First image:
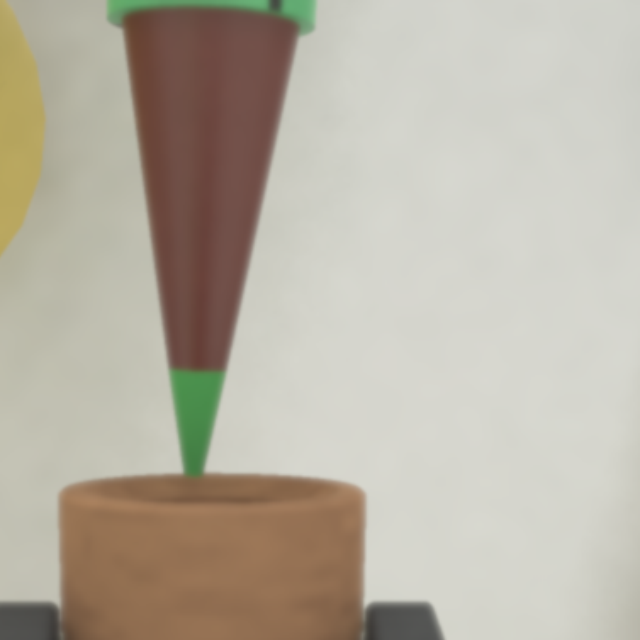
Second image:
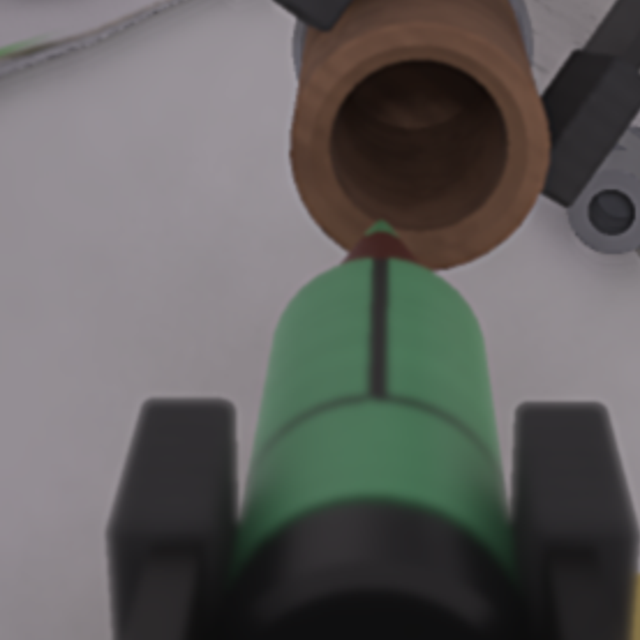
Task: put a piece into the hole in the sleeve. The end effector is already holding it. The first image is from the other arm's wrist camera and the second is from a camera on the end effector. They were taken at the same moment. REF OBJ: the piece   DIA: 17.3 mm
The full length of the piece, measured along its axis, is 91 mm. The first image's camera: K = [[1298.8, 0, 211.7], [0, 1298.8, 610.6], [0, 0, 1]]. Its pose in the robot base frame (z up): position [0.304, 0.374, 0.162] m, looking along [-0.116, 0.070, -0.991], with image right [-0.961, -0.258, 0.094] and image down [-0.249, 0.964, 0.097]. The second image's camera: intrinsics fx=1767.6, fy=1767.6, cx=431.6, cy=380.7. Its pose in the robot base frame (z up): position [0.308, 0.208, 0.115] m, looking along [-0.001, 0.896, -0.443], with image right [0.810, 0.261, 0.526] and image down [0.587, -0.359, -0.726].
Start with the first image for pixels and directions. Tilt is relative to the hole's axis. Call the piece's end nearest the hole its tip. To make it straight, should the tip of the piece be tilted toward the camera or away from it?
The tip should be tilted 3° toward the camera.
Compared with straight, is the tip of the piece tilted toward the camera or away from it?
The tip is tilted 3° away from the camera.
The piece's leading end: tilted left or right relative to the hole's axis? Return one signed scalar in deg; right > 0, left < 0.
-2
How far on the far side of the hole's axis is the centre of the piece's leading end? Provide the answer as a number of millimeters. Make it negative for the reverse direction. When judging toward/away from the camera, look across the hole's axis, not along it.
9
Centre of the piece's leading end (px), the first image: (193, 475)
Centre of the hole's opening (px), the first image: (212, 488)
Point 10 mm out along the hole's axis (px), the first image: (212, 367)
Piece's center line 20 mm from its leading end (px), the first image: (202, 245)
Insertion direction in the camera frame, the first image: [0.00, 0.98, 0.21]
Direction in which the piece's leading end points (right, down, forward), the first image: [-0.04, 0.97, 0.25]
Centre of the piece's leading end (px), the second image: (381, 229)
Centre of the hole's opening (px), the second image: (419, 152)
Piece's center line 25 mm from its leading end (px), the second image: (379, 309)
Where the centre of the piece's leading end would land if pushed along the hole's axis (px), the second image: (381, 228)
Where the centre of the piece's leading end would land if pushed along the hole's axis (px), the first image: (193, 477)
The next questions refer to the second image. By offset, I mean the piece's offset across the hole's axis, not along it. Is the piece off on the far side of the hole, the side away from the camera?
Yes
